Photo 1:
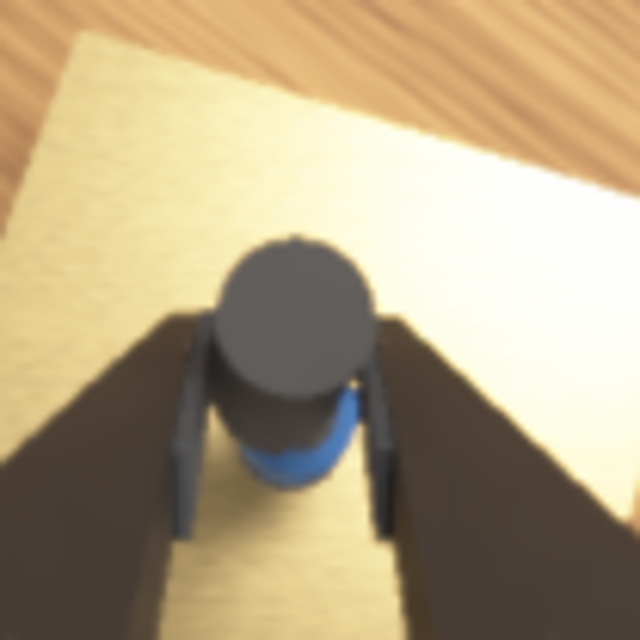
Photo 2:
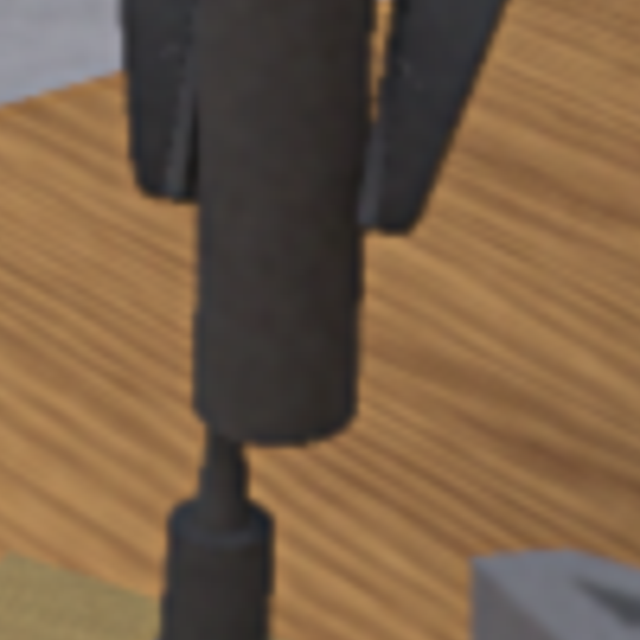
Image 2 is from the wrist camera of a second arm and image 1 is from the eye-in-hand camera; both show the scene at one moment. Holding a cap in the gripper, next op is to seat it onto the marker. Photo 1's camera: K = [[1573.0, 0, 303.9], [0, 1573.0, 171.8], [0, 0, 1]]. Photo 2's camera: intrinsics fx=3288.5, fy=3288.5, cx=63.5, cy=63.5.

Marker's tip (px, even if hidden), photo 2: [227, 410]
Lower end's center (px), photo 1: [273, 392]
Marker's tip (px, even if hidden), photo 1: [307, 385]
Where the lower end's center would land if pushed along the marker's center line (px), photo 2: [274, 412]
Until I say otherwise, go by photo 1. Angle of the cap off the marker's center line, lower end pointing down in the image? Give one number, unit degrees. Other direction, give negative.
+1
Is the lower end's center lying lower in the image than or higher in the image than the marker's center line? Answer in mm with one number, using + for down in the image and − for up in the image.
+1
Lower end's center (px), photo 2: [274, 409]
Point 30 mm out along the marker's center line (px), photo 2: [244, 92]
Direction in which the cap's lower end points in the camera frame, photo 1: [-0.06, 0.28, 0.96]
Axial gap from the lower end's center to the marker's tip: 0 mm
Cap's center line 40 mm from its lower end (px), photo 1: [292, 330]
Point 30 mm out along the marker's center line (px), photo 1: [321, 344]
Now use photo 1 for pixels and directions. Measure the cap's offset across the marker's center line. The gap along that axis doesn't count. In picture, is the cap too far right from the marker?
No
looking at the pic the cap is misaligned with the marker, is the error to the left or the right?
to the left
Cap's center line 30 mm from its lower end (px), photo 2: [285, 92]
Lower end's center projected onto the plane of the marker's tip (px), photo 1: [273, 392]
